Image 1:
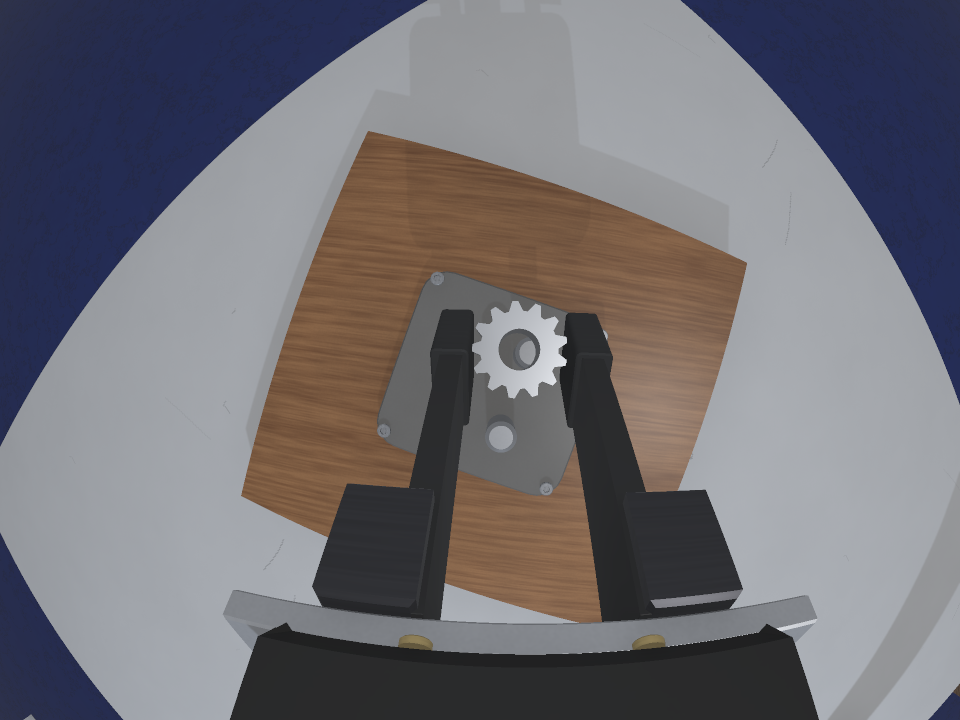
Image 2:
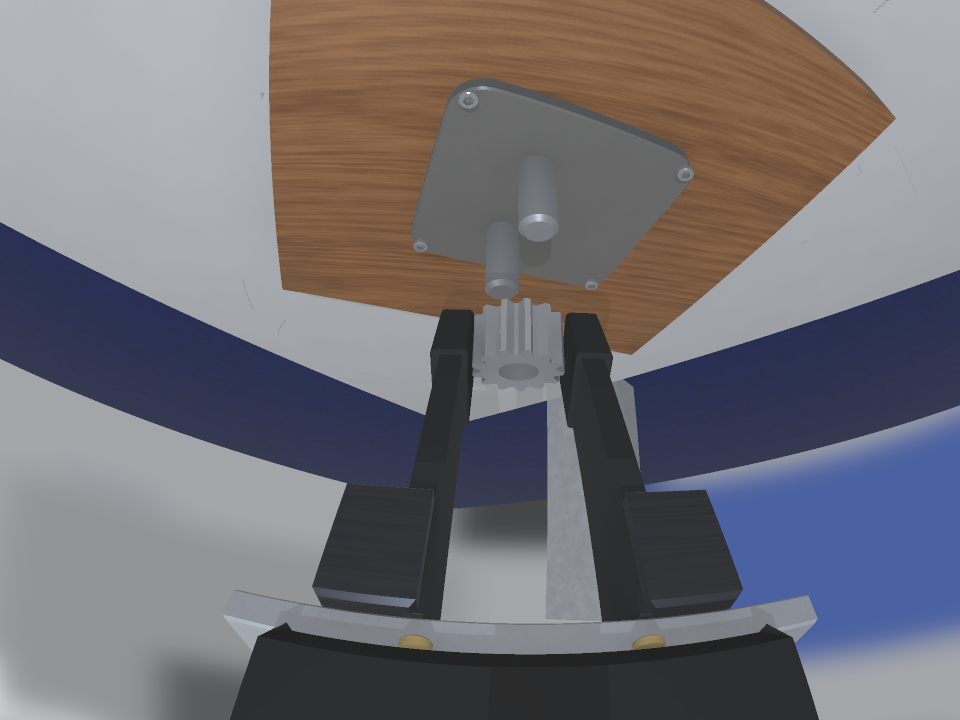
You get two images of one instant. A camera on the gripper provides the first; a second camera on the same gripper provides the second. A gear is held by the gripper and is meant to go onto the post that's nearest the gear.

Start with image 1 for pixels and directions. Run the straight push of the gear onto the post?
No. Shift the gear 6 mm to the right. Then slide it straight on.
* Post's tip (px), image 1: (531, 352)
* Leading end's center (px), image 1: (517, 351)
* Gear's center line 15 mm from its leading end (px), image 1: (518, 350)
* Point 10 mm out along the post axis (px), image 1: (533, 351)
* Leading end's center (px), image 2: (518, 323)
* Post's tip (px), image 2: (501, 292)
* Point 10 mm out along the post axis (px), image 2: (501, 316)
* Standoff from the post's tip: 13 mm
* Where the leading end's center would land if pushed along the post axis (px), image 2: (518, 292)
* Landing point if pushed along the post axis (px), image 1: (515, 353)
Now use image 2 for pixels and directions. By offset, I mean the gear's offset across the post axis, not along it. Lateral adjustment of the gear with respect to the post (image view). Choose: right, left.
Left
